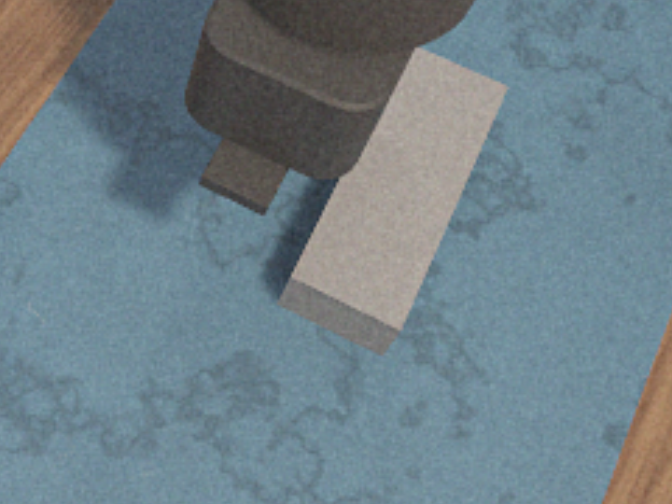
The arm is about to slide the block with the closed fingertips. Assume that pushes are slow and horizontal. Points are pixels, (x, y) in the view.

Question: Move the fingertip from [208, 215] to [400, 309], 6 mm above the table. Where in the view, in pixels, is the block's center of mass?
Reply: [395, 192]

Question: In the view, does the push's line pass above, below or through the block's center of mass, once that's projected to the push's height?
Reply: Below it

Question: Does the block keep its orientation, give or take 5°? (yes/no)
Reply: no
